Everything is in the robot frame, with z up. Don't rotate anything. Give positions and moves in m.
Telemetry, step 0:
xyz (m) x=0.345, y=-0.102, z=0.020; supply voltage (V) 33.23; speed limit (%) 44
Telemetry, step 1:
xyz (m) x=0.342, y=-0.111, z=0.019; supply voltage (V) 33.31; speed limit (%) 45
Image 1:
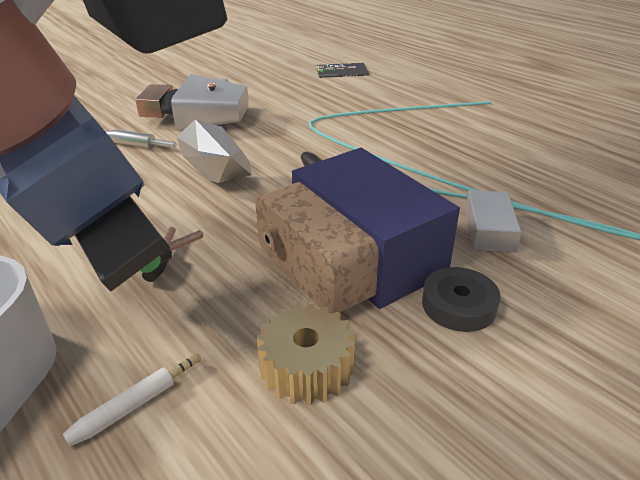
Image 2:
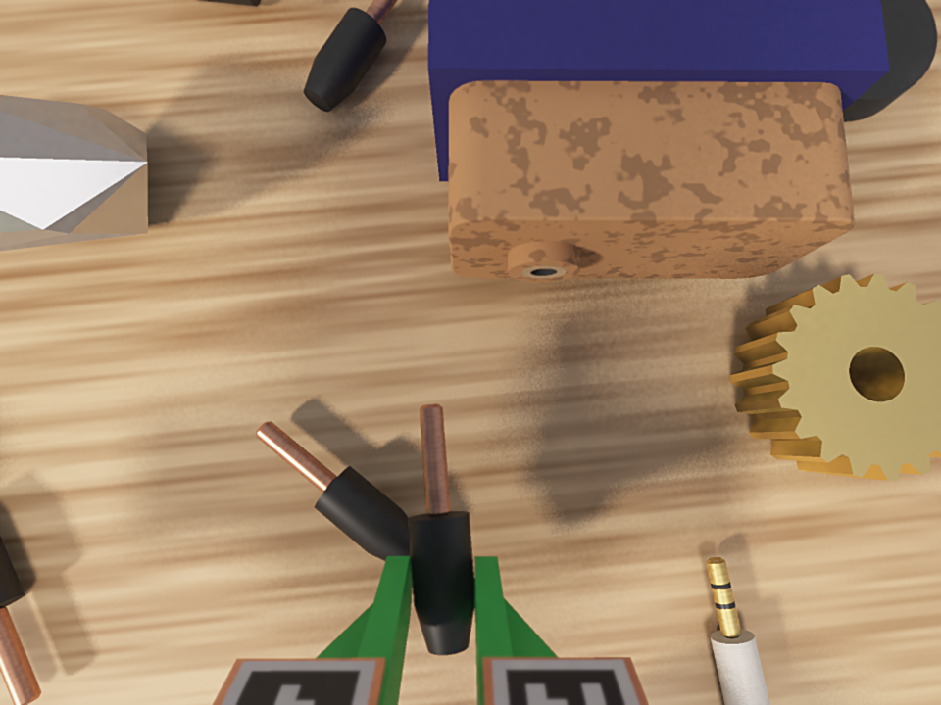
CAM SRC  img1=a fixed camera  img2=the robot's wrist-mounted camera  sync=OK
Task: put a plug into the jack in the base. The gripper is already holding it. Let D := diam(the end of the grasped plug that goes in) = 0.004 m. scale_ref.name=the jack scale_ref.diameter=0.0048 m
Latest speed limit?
45%
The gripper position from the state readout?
x=0.342, y=-0.111, z=0.019
